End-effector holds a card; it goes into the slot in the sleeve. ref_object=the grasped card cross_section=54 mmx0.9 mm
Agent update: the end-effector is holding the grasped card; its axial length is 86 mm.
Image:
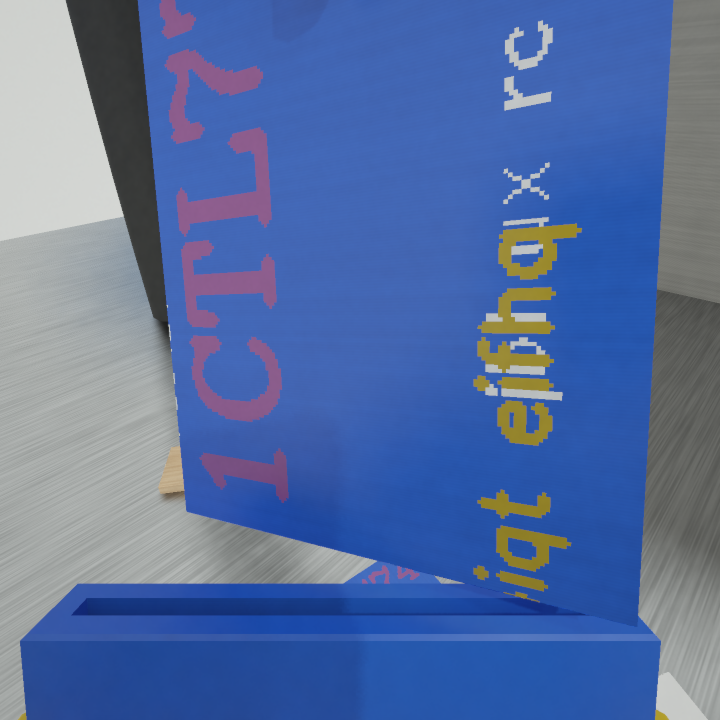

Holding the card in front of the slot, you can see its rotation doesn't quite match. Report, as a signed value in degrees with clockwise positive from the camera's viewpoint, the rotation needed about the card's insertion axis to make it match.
-26.2 degrees

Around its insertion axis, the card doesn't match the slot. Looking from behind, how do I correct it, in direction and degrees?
Counter-clockwise by 26.2°

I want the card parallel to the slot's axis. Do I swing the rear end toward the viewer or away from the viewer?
Away

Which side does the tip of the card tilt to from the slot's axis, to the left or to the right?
Right

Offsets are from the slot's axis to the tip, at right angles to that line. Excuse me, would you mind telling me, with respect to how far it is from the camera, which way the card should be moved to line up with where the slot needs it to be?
Nearer the camera

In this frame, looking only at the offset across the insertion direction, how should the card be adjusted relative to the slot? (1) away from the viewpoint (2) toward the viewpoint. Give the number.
2

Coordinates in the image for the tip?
(361, 555)

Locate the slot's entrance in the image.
(342, 606)

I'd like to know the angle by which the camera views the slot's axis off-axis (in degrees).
54.5

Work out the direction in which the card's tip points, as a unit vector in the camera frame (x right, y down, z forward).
[0.04, 0.99, 0.14]

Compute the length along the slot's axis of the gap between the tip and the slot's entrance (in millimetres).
3.3

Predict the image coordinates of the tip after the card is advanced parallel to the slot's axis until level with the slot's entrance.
(361, 582)

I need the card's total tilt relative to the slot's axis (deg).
2.8
